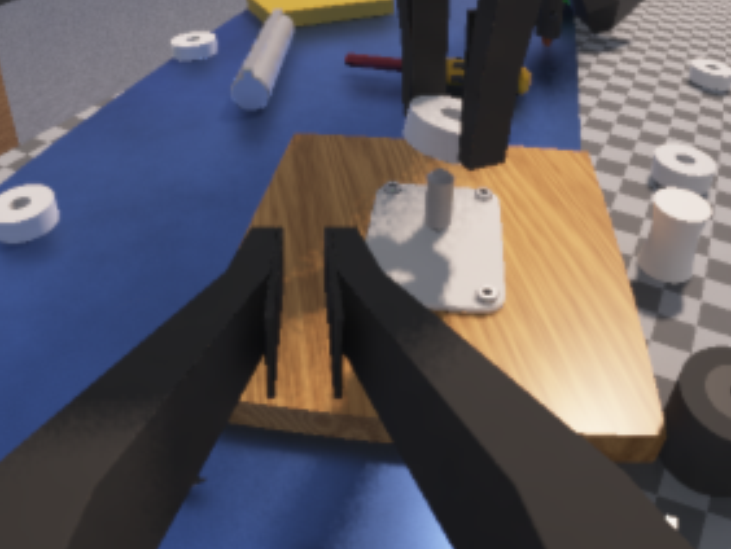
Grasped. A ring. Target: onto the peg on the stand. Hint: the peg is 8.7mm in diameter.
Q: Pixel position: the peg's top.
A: (441, 172)
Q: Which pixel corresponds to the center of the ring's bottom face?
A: (448, 143)
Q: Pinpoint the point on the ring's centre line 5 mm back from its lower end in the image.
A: (452, 128)
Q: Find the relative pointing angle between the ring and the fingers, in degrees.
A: 12°
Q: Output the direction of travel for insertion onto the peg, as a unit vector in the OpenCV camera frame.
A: [0.05, 0.83, 0.55]
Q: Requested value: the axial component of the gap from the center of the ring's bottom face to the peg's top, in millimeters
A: 11 mm
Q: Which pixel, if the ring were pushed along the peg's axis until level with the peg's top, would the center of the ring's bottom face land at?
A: (446, 178)
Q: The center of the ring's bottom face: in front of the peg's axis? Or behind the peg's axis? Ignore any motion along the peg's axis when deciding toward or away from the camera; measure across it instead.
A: in front
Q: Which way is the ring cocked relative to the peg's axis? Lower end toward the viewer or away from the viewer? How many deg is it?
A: toward, 4°
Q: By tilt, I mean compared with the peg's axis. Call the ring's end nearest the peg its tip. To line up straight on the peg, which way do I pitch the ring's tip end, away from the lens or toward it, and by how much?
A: Away from the lens, 4°
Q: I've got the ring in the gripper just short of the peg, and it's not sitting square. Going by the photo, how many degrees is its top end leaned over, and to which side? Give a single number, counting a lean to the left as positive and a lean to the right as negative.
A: -11°
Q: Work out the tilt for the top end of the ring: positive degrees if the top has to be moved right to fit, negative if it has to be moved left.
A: -11°
